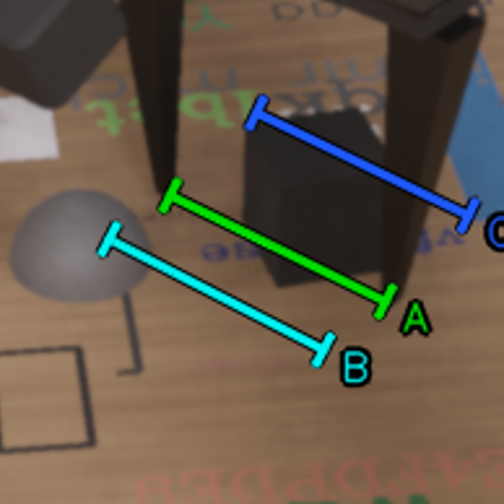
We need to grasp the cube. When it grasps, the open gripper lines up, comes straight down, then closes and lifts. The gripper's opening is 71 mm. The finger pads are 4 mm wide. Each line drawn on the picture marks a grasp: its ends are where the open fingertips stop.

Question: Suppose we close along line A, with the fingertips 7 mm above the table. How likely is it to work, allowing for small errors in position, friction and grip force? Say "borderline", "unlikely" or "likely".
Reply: unlikely
